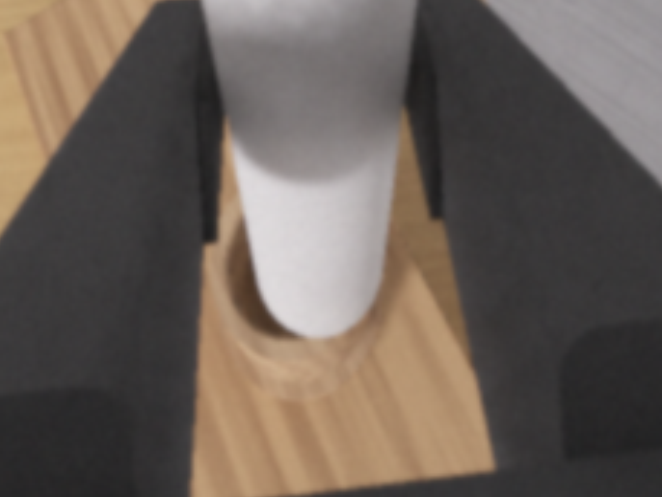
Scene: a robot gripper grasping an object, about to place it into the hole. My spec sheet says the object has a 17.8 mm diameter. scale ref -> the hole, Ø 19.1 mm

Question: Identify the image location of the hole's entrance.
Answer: [288, 258]
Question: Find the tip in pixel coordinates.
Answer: [319, 257]
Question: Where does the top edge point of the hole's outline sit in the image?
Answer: [290, 187]
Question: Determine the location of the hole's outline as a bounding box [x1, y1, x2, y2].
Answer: [228, 188, 349, 335]
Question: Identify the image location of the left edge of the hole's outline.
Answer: [228, 259]
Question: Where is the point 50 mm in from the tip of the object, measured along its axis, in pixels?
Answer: [315, 144]
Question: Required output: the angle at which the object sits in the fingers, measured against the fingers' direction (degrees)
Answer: 48 deg
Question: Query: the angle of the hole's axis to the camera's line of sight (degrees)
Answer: 12 deg
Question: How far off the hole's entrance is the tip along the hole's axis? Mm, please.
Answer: Unclear from nearly end-on: roughly 13 to 35 mm. A side view would help.
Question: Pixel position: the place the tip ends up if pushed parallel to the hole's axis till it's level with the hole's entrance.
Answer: [328, 287]
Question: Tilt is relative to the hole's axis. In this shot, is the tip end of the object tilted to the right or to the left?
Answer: It's tilted to the left.
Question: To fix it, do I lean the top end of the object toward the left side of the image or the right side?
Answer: Left side
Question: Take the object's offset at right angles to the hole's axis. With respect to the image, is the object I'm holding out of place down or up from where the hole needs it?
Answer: down
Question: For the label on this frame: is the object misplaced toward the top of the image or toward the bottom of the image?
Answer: Bottom
